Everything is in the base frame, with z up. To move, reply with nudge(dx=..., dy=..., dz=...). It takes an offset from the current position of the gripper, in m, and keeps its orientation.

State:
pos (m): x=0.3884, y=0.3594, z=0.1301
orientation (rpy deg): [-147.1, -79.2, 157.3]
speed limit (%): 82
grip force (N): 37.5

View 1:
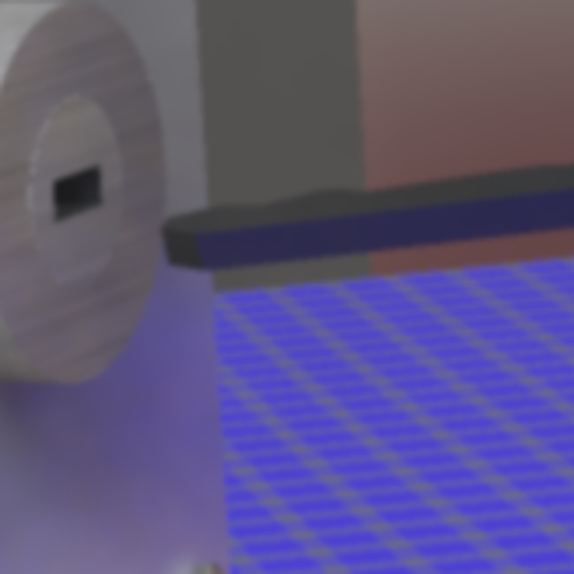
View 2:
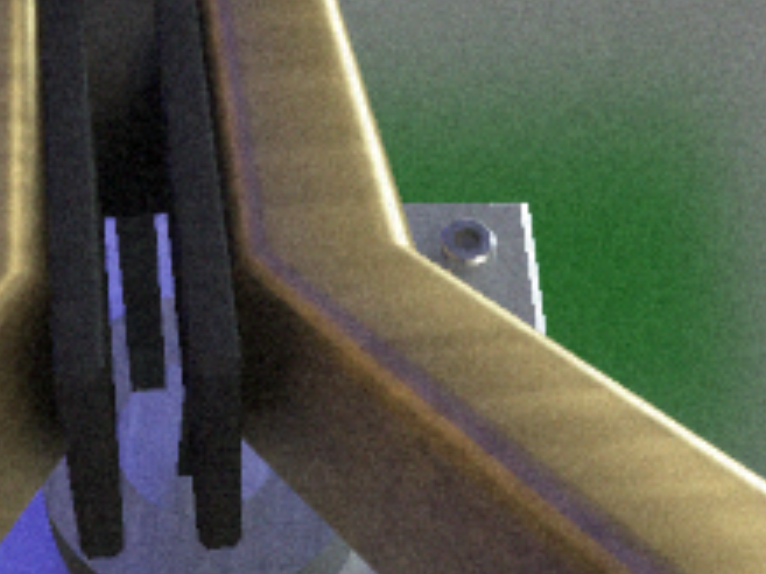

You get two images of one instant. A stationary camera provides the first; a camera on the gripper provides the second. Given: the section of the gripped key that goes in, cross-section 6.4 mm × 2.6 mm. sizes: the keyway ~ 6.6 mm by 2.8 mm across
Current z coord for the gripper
0.1301

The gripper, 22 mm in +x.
nudge(dx=0.0220, dy=0.0000, dz=0.0000)

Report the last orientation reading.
[-147.1, -79.2, 157.3]
